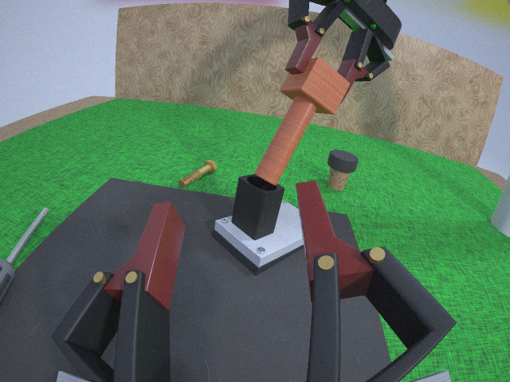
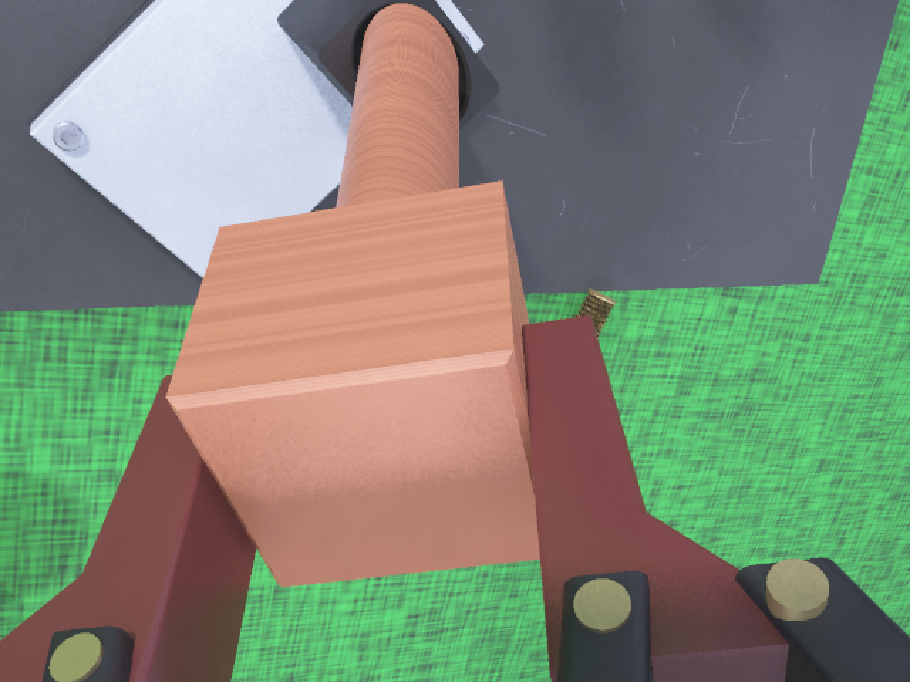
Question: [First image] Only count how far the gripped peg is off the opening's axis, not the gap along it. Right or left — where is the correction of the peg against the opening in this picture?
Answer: Left
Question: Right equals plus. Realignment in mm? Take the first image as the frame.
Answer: -2 mm
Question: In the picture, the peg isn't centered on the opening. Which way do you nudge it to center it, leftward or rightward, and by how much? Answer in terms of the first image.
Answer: Leftward, 2 mm
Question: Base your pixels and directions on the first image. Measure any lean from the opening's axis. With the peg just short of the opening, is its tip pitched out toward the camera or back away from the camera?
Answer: Out toward the camera
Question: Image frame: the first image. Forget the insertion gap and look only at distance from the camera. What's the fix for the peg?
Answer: Move it away from the camera.
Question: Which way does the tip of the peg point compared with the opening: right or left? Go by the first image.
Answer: Left
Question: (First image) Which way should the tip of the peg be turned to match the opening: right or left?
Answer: Right
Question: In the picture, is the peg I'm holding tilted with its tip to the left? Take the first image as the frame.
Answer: Yes
